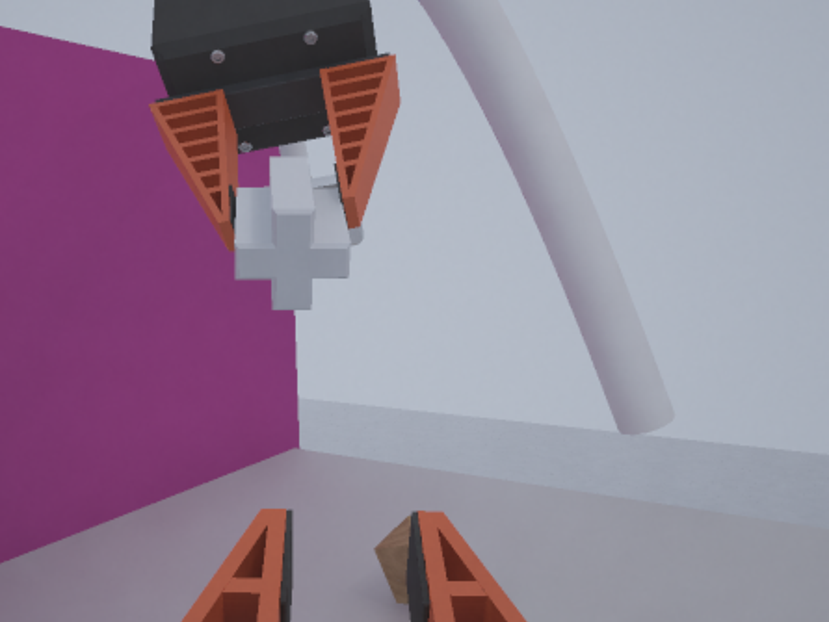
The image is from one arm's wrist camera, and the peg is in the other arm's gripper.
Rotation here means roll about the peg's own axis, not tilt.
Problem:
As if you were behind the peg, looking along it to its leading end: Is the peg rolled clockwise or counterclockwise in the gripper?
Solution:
Counterclockwise
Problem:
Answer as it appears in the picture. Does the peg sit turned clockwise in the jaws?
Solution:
Yes
